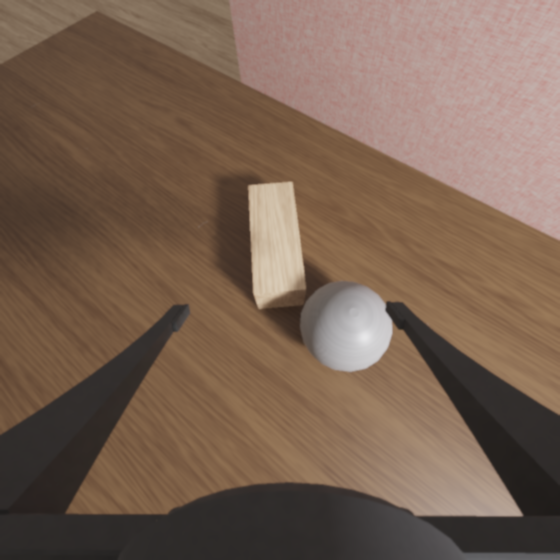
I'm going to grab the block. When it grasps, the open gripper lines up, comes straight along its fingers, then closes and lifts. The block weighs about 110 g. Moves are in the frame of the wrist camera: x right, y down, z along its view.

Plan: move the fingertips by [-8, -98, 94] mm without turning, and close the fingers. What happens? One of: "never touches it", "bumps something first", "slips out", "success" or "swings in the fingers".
never touches it
